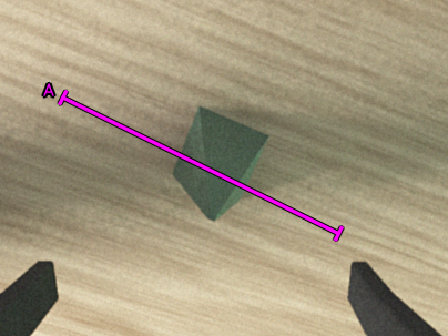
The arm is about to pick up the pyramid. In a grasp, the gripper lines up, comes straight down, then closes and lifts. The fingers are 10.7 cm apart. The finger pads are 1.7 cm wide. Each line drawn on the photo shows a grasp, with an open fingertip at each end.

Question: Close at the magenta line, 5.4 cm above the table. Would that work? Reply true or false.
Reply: true
